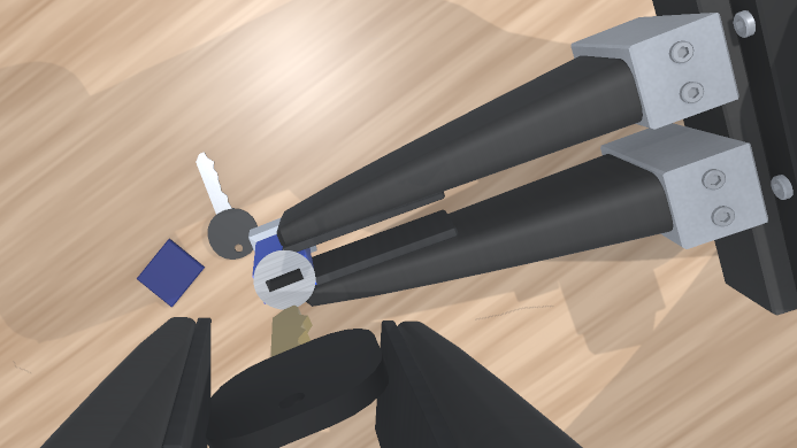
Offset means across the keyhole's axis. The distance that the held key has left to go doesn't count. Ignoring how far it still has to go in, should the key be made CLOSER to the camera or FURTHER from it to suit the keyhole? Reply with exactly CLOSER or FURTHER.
CLOSER
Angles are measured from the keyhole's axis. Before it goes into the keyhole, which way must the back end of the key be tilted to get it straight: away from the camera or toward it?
The back end must be tilted 4° away from the camera.
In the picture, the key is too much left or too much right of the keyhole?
Too much right
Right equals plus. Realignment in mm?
-1.1 mm
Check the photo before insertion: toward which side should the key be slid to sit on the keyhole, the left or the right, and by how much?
The left, 1.1 mm
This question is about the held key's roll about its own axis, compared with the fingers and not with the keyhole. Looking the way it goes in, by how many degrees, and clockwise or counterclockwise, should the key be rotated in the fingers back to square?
It should be rotated 25° clockwise back to square.
